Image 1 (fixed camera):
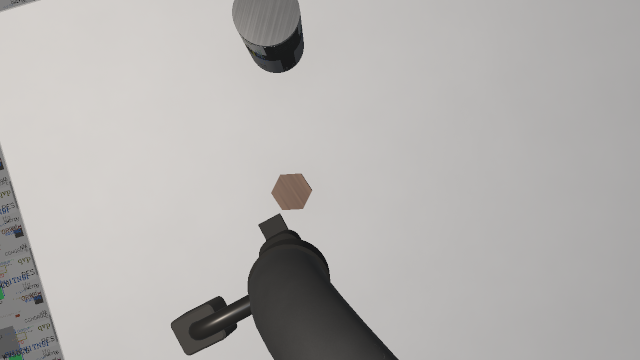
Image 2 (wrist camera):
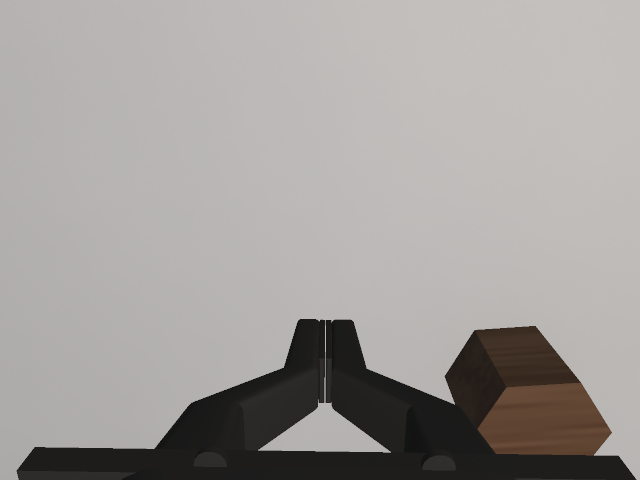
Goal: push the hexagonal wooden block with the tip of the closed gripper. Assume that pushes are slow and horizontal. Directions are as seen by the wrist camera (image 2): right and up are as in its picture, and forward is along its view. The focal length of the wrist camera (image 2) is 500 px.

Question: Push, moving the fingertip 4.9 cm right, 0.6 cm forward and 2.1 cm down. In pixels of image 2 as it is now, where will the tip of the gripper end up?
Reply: [501, 408]

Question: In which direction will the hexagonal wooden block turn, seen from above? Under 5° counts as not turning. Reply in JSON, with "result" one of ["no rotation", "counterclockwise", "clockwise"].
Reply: {"result": "no rotation"}
